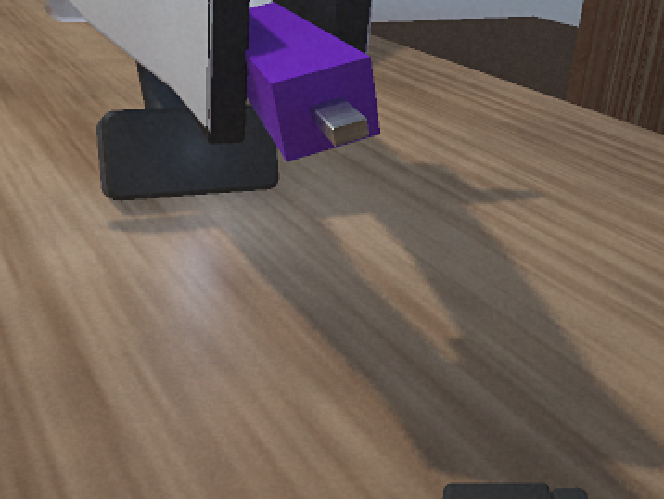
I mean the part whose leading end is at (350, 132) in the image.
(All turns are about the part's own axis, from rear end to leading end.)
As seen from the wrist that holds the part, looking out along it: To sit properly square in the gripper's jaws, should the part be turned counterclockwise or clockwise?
counterclockwise
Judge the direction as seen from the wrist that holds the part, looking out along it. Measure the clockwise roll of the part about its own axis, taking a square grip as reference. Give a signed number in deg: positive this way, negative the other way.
14
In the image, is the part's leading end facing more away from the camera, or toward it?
toward
